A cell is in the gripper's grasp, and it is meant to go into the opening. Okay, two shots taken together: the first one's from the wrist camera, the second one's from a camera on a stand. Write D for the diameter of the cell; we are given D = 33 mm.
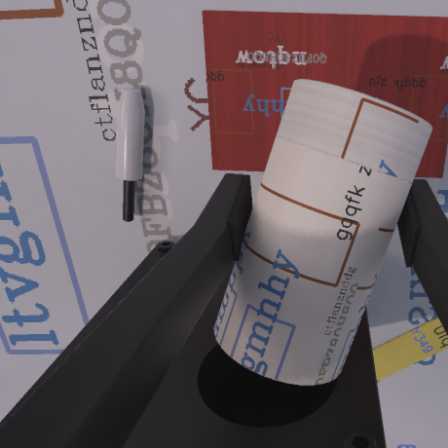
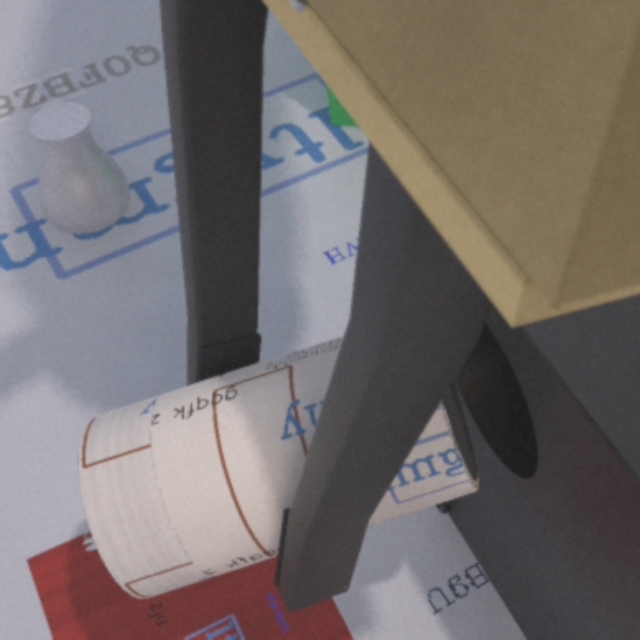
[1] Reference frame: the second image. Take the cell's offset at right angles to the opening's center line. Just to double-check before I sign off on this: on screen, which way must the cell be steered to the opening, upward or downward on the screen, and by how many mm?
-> Downward, 0.9 mm
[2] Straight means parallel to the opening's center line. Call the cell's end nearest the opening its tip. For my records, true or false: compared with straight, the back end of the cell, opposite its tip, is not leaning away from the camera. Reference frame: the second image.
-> False
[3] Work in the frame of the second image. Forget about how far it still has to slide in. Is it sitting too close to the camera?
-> No
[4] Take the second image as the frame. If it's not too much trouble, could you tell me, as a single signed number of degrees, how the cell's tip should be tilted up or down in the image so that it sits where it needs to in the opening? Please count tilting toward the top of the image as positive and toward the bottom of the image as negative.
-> +6.7°
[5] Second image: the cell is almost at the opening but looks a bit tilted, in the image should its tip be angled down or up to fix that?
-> its tip should be angled up.
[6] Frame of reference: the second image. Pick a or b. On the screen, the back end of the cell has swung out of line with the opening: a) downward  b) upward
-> b
